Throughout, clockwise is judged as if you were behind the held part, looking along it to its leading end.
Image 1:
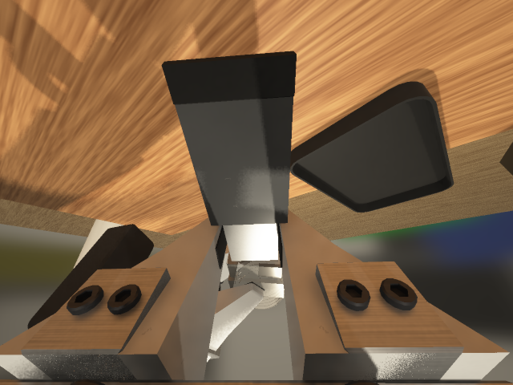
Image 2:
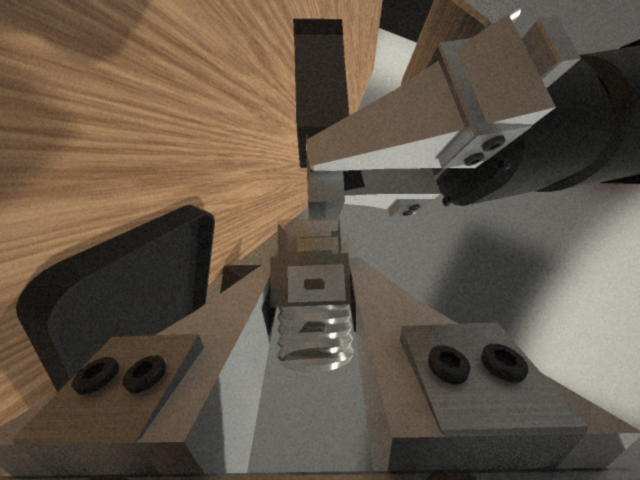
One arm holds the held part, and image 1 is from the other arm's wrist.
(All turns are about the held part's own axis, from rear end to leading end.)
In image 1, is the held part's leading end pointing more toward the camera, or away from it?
toward
